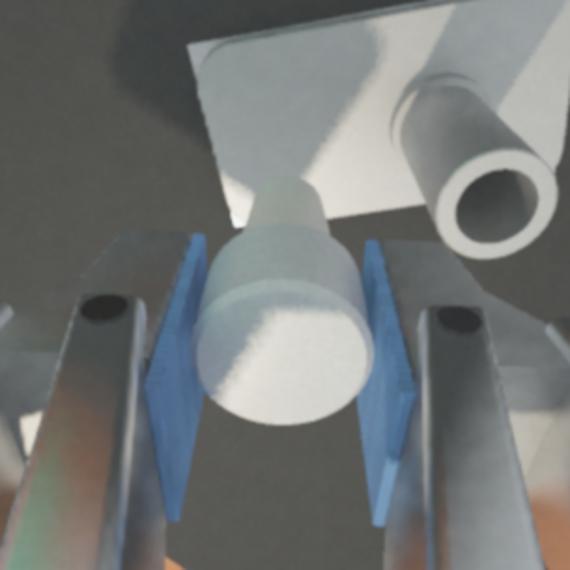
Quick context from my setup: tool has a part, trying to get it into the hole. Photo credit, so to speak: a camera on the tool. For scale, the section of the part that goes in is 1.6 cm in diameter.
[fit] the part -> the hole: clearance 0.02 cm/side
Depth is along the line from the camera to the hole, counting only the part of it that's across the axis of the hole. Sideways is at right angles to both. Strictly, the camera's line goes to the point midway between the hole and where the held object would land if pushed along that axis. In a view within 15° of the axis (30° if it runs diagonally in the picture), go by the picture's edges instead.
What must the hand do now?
Swing the part's tail end 3° further from the camera, pivoting on its tip. Move the part 38 mm to the right and 16 mm further from the camera. Then slide it straight in.
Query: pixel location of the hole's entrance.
[496, 208]
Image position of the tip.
[287, 210]
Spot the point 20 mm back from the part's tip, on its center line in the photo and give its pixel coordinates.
[285, 259]
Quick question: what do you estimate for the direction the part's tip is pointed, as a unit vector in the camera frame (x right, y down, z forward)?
[-0.01, -0.54, 0.84]
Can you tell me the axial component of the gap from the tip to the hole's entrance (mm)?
3 mm
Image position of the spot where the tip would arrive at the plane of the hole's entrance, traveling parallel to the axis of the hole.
[287, 204]
